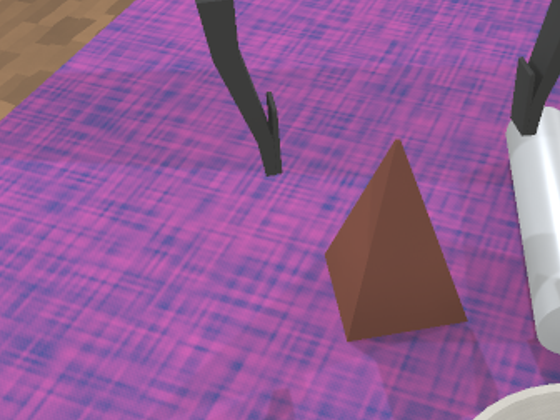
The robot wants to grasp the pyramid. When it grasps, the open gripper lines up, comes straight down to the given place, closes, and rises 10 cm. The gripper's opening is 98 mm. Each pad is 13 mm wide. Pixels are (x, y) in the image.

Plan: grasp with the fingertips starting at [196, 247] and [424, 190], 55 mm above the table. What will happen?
It's held firmly, and lifts cleanly.
